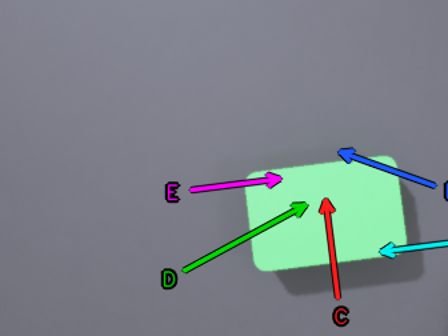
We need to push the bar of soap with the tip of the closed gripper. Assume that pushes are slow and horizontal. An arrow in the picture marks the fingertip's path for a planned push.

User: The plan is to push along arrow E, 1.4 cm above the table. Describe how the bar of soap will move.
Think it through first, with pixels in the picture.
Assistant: The push goes from (191, 189) to (279, 178).
In the picture, it goes mostly right.
The center of mass is at (326, 212).
The push's line passes above the center of mass.
Pushing right, above the center of mass, turns it clockwise.
Answer: It slides, and turns clockwise by about 10° (seen from above).
